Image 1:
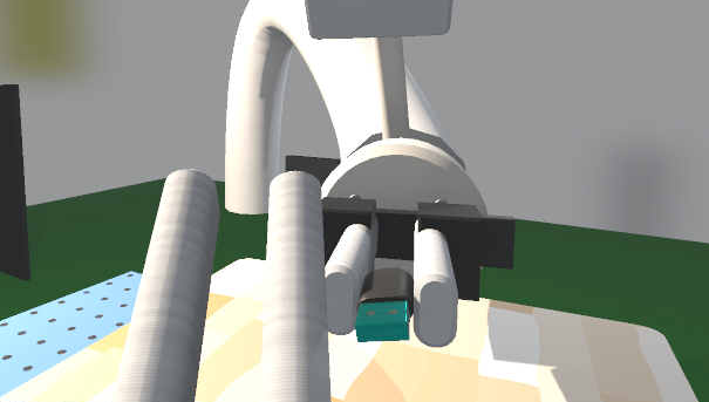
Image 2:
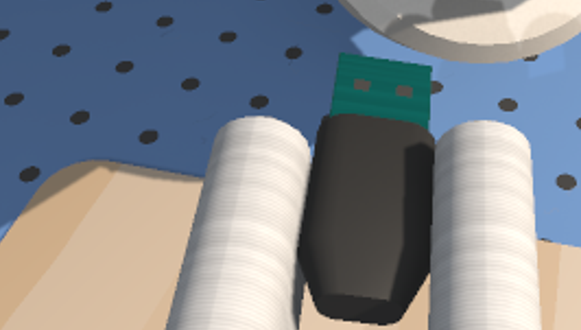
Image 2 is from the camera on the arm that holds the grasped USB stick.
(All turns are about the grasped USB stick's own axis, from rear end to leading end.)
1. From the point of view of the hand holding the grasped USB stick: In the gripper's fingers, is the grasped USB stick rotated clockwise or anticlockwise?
clockwise

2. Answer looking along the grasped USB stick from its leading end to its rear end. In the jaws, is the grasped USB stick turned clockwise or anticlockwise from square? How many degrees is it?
anticlockwise, 10°

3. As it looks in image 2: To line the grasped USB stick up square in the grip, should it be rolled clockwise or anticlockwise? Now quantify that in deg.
anticlockwise, 10°

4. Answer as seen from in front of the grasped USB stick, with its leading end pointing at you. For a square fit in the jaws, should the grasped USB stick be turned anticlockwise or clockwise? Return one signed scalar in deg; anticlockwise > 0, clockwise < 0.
-10
